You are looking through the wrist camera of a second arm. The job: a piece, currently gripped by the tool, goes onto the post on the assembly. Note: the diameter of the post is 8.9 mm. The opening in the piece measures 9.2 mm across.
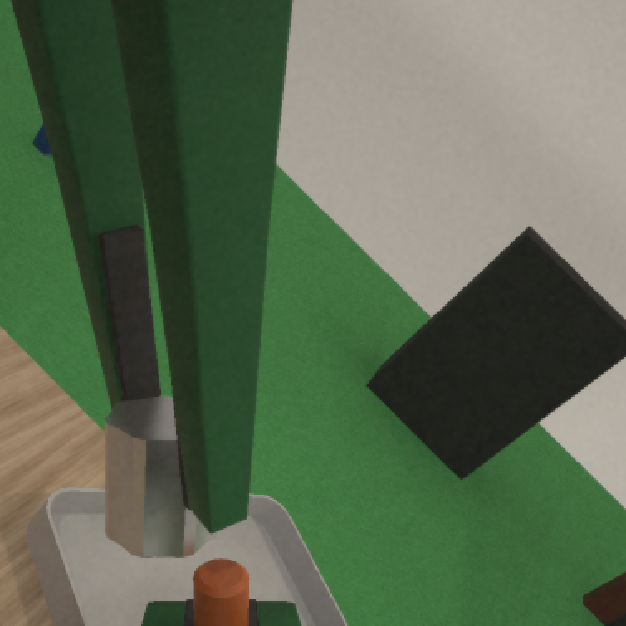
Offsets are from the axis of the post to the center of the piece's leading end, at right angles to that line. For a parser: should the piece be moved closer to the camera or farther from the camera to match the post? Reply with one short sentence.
It should be moved closer to the camera.
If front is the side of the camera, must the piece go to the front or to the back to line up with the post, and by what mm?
To the front, 9.5 mm.
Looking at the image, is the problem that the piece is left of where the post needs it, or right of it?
It's left of it.
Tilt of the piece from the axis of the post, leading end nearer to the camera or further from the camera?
nearer
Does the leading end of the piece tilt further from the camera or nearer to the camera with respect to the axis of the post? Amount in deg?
nearer, 8 deg
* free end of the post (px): (221, 573)
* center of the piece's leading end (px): (160, 529)
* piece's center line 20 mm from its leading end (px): (165, 418)
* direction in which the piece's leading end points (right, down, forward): [-0.06, 0.90, 0.43]
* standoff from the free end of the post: 1.5 mm
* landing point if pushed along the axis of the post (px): (161, 536)
